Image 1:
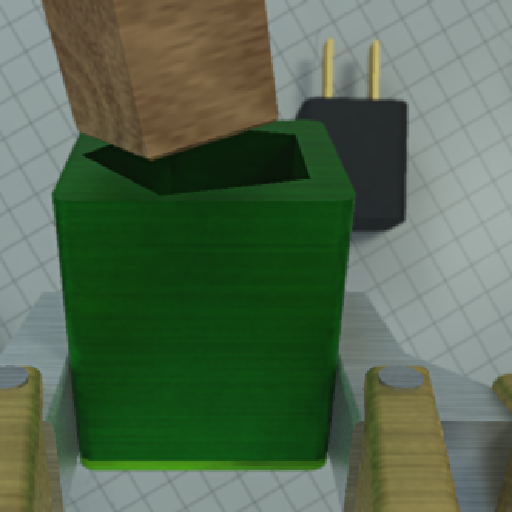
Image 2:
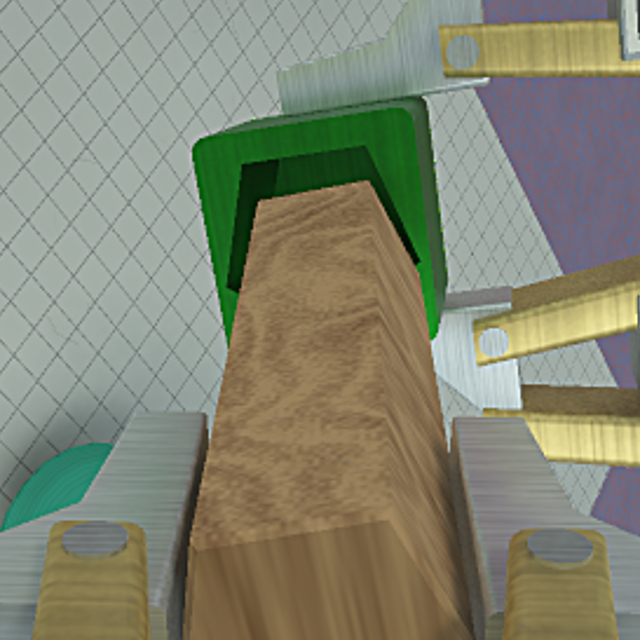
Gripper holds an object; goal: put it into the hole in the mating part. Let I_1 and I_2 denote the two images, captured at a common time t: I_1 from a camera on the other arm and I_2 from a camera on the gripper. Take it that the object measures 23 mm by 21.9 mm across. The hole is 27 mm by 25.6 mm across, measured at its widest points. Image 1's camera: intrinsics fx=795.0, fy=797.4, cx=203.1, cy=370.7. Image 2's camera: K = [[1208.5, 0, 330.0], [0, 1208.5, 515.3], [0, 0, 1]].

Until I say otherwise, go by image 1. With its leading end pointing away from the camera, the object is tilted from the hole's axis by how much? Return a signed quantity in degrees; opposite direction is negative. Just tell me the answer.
5

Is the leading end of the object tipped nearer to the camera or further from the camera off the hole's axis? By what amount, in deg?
Further, 5°

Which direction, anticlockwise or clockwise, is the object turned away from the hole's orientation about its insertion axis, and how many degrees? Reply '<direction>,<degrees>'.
anticlockwise,2

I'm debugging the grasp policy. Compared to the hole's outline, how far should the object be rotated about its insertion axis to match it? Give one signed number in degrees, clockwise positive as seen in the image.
2°

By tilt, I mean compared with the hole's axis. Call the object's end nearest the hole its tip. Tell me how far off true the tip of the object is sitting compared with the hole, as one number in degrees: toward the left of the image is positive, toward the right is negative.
-10°

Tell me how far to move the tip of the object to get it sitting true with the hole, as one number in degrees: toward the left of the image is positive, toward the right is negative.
10°

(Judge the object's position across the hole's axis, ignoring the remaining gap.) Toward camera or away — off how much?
2 mm toward the camera.

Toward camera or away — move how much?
2 mm away from the camera.
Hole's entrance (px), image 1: [203, 154]
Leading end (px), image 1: [184, 115]
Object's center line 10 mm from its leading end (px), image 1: [166, 20]
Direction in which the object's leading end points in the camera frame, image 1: [0.17, 0.78, 0.61]
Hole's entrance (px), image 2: [316, 242]
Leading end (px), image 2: [328, 262]
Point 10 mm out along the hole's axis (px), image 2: [306, 255]
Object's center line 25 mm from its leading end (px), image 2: [326, 335]
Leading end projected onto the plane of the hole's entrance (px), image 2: [332, 256]
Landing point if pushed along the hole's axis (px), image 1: [185, 159]

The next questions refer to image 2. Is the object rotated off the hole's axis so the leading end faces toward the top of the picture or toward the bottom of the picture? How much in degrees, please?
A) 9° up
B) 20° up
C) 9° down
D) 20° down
A

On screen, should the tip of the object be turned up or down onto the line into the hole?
down
